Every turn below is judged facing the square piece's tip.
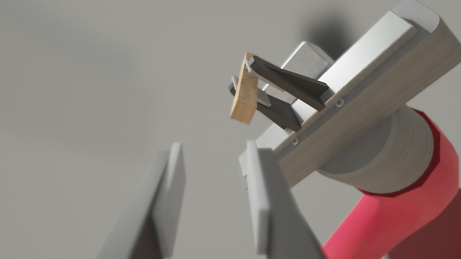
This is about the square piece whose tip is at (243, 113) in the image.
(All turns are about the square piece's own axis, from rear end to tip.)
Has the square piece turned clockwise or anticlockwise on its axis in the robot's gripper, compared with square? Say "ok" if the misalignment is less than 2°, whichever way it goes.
Anticlockwise
